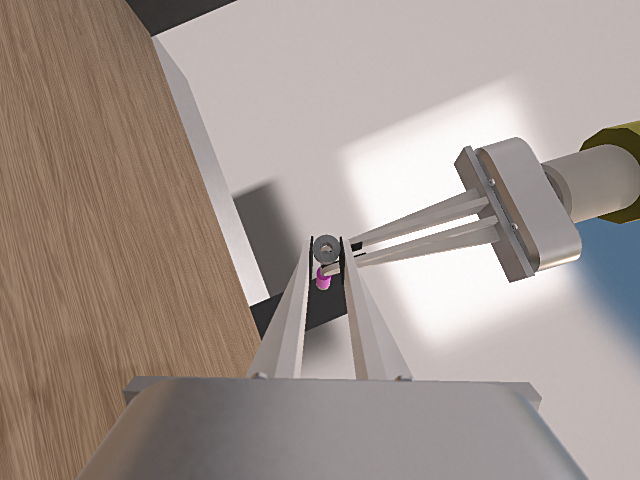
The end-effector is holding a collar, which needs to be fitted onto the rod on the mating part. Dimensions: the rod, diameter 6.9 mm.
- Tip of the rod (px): (325, 254)
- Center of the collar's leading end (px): (326, 251)
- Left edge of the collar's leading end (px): (313, 250)
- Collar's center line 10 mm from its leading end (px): (326, 248)
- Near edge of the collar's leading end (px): (324, 264)
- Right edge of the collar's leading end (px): (339, 252)
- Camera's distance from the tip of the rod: 20.7 cm
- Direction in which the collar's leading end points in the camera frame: [0.00, 0.20, 0.98]
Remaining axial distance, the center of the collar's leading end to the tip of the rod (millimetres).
Can't tell exactly from this far: roughly 0 to 21 mm. A closer look would settle it.
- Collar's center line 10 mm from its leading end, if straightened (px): (326, 246)
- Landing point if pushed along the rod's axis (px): (325, 254)
